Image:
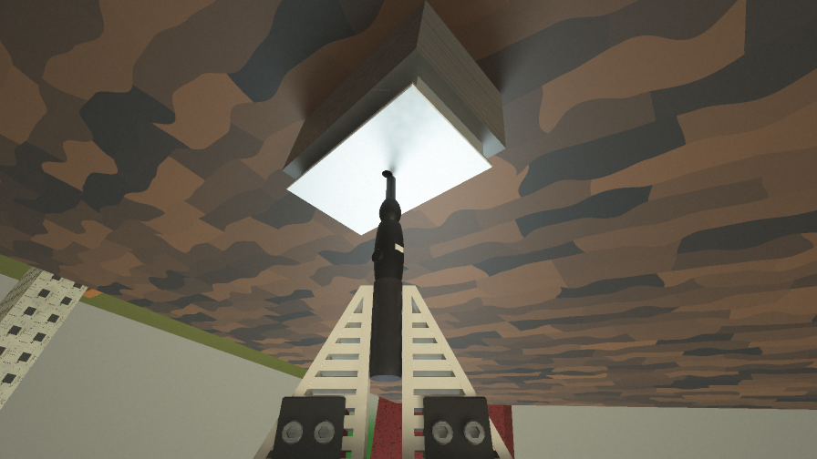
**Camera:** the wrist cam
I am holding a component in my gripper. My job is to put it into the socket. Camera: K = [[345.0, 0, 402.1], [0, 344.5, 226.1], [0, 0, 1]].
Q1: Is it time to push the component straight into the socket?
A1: No. Tilt the component's tail end 7° to the left, pivoting on its tip. Shift the component 0.0020 m to the left. Then guide it straight in.
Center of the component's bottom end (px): (391, 178)
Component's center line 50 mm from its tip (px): (388, 286)
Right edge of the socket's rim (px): (392, 175)
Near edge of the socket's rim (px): (387, 170)
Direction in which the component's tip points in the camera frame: [0.00, -0.81, 0.59]
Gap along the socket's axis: 0.0018 m
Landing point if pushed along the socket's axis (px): (391, 175)
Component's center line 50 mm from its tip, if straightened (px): (370, 285)
